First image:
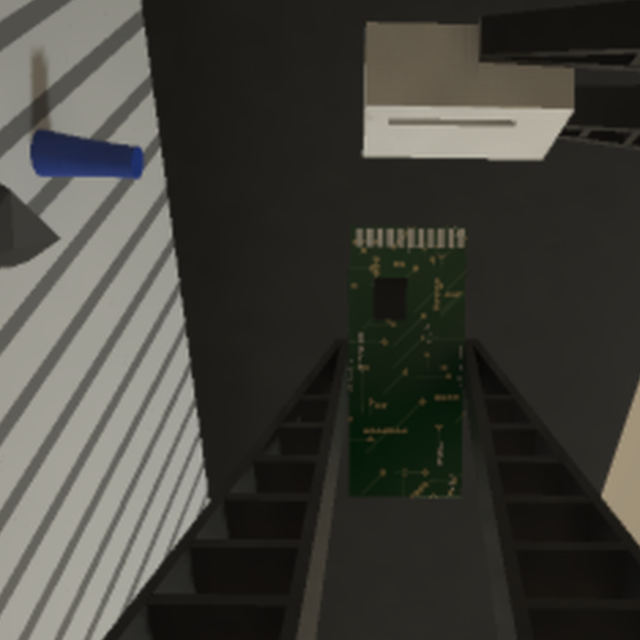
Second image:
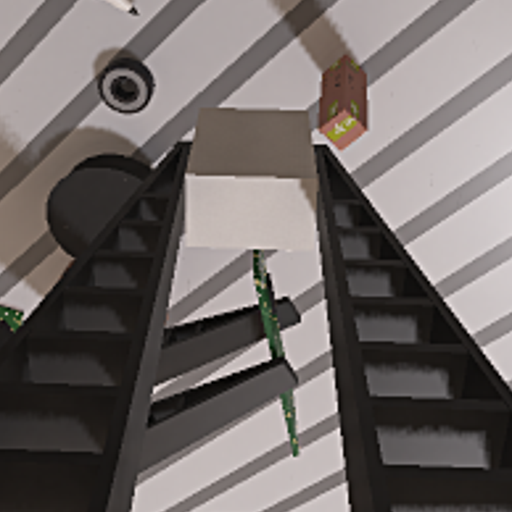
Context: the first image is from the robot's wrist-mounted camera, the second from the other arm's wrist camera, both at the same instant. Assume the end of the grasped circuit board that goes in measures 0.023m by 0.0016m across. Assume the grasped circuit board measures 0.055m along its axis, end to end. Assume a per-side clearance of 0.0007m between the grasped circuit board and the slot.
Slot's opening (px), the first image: (452, 122)
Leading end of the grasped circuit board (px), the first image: (408, 226)
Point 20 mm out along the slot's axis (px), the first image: (452, 224)
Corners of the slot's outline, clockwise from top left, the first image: (388, 118), (517, 120), (514, 127), (388, 124)
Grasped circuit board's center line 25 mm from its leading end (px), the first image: (406, 352)
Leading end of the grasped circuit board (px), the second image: (256, 253)
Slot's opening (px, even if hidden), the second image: (225, 200)
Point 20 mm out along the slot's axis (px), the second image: (223, 275)
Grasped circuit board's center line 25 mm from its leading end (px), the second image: (274, 336)
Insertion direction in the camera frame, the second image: [0.02, -0.91, -0.41]
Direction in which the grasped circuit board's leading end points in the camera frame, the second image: [-0.20, -0.90, -0.39]
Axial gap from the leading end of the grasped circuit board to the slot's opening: 18.5 mm
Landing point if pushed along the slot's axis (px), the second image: (258, 185)
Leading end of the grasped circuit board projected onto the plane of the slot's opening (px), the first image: (408, 137)
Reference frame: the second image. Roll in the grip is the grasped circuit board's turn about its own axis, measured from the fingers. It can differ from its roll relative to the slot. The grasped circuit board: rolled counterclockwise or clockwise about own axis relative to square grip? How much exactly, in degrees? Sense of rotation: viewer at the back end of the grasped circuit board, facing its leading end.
Clockwise, 6°
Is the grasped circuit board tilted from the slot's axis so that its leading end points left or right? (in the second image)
Left
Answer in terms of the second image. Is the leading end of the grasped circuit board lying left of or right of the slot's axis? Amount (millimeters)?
Right, 7.6 mm
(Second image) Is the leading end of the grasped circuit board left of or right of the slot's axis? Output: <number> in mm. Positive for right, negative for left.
7.6
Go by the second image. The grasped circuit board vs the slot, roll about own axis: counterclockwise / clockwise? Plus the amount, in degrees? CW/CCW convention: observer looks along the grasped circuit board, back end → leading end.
Clockwise, 2°
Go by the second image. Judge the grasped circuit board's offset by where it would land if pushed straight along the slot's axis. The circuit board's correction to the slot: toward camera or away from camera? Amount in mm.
Toward camera, 7.8 mm.
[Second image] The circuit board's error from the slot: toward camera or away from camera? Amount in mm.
Away from camera, 7.8 mm.
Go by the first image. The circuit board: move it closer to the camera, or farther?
Closer
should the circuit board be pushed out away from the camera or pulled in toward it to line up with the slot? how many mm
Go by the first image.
pulled in toward the camera, 6.7 mm
